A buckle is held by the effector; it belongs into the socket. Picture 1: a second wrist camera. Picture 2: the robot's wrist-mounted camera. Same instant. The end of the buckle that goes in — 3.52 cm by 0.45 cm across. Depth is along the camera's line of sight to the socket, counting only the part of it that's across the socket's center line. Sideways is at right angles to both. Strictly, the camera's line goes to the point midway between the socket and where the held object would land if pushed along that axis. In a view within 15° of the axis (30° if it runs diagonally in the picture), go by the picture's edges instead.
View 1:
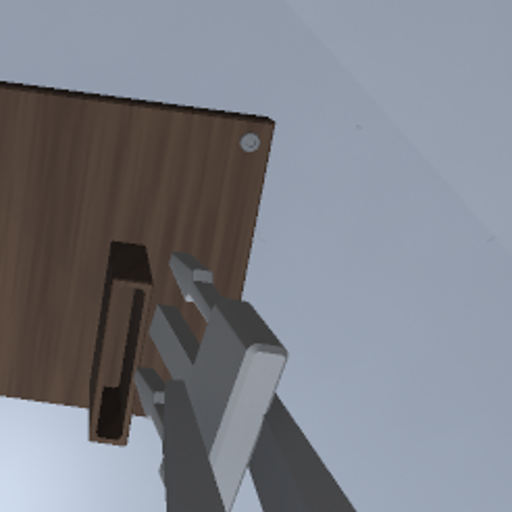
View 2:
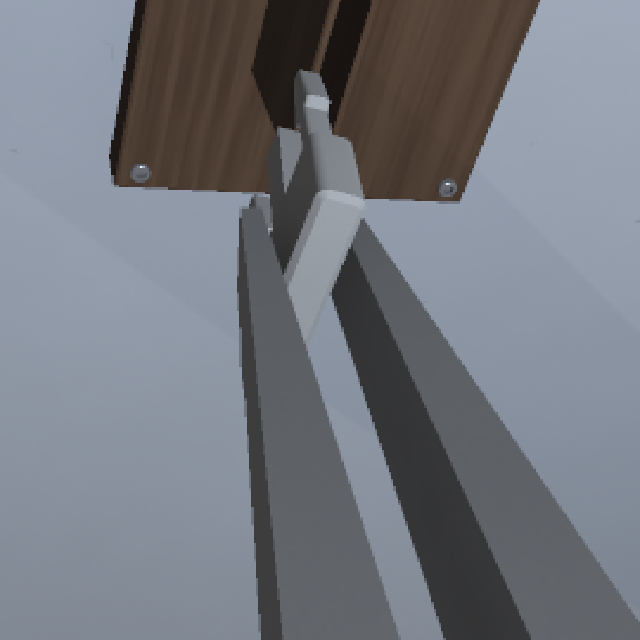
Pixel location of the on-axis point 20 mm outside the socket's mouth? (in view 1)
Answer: (122,402)
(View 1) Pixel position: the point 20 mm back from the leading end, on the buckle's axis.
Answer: (188,364)
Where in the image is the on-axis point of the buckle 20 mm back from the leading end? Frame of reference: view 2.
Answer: (289,200)
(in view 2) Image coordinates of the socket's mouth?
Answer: (332,81)
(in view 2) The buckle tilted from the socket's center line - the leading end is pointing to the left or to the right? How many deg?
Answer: right, 7°
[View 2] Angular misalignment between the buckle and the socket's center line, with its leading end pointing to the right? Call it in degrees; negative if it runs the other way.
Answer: 7
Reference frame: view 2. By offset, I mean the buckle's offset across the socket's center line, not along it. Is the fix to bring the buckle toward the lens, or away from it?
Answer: Toward the lens, 7.2 mm.
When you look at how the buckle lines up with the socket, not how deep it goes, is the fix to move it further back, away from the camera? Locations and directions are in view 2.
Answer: No
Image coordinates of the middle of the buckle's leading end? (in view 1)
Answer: (162,318)
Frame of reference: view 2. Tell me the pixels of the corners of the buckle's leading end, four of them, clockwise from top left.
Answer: (298,69), (321,75), (269,213), (248,208)
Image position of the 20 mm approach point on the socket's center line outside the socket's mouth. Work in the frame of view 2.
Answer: (364,145)
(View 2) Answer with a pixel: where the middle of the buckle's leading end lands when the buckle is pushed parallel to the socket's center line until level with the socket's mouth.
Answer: (280,135)
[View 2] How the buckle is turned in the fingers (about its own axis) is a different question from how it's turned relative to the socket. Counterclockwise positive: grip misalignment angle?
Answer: -15°
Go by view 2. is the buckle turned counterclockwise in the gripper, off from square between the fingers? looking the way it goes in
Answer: no
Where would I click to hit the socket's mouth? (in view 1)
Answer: (120,364)
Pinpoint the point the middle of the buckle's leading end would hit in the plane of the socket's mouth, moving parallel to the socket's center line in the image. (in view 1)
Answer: (161,314)
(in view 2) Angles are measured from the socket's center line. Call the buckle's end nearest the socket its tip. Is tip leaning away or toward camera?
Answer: away
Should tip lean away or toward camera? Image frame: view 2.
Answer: toward
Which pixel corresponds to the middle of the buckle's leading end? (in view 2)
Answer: (283,143)
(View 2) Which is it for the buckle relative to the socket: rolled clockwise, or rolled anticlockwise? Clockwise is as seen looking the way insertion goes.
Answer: clockwise
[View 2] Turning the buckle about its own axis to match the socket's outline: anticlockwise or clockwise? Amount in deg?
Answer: anticlockwise, 6°
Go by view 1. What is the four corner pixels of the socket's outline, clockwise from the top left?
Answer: (119,285), (146,289), (121,440), (95,437)
